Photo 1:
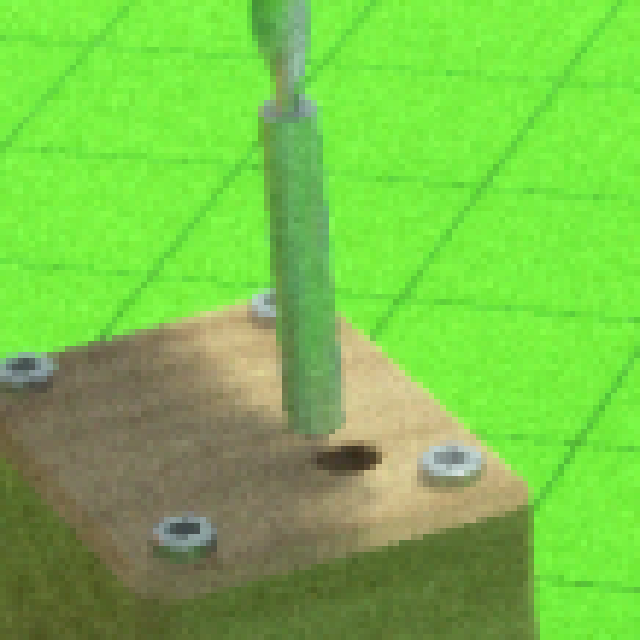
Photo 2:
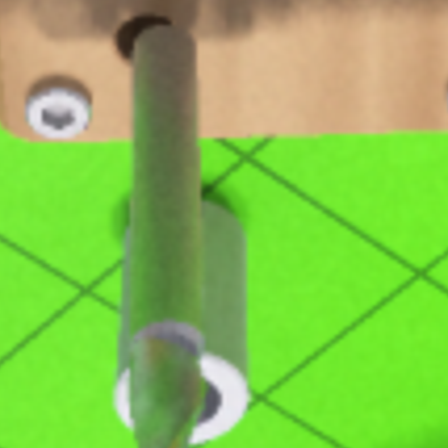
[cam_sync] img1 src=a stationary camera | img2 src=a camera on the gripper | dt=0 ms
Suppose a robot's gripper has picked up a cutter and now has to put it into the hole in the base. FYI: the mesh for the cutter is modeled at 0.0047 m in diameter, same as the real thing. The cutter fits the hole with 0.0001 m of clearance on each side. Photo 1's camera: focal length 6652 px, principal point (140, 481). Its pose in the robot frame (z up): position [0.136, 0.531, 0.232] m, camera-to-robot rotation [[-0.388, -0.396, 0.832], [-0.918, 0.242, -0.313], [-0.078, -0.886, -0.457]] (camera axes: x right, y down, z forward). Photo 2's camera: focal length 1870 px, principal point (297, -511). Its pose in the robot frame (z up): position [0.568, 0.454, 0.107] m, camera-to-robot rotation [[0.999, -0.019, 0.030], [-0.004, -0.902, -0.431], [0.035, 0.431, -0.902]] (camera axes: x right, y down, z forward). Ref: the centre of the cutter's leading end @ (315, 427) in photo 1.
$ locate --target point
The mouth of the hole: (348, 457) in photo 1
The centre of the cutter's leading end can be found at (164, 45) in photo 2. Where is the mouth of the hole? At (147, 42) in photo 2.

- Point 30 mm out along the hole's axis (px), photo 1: (322, 104)
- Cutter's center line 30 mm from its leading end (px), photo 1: (284, 69)
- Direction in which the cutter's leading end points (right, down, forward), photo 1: [0.09, 0.90, 0.43]
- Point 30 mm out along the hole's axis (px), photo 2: (129, 382)
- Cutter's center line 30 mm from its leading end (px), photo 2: (167, 394)
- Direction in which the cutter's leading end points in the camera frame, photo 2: [-0.07, -0.43, 0.90]
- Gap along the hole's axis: 2.4 mm
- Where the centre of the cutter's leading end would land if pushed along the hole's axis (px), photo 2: (165, 22)
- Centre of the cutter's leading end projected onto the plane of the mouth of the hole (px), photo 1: (317, 455)

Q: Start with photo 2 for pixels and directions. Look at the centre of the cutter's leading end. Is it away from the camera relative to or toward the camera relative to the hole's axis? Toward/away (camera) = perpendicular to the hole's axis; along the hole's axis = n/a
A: Toward

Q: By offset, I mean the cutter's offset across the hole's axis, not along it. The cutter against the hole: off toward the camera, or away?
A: toward the camera

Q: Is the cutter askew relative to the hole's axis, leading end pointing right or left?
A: Left

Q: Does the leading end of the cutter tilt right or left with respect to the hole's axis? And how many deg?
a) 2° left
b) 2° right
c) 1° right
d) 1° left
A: a

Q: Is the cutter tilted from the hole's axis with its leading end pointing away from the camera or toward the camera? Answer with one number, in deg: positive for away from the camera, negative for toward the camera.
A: 0

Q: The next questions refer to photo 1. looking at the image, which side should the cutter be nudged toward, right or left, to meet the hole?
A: right

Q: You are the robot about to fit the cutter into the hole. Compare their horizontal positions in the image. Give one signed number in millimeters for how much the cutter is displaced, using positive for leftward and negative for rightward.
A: +2.4 mm
